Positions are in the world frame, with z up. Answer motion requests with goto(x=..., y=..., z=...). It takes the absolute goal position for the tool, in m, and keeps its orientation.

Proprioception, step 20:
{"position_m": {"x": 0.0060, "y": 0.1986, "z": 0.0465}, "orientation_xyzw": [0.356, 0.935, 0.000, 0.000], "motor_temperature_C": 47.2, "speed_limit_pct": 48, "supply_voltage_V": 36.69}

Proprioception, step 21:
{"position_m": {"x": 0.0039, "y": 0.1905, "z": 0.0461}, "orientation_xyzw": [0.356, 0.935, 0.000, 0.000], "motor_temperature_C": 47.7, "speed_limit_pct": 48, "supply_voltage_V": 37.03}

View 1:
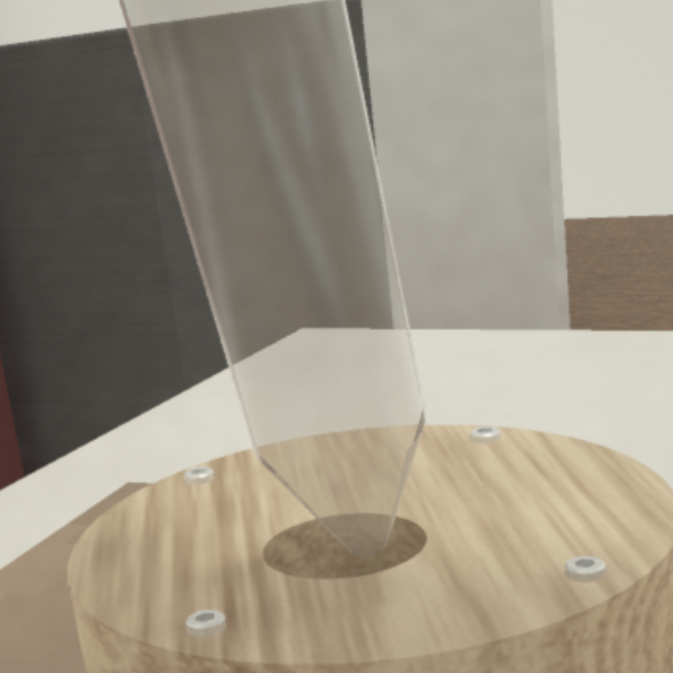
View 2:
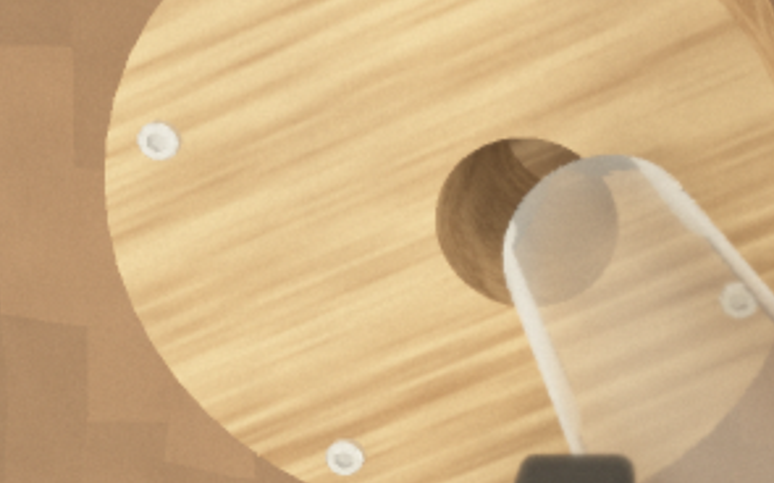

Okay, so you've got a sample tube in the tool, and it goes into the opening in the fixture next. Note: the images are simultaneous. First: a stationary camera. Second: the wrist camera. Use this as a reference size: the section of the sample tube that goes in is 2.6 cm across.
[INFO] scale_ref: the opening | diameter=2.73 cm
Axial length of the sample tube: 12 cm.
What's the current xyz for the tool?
{"x": 0.0039, "y": 0.1905, "z": 0.0461}
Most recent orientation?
[0.356, 0.935, 0.000, 0.000]
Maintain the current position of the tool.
goto(x=0.0039, y=0.1905, z=0.0461)
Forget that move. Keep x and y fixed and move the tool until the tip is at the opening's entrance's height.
goto(x=0.0039, y=0.1905, z=0.0427)
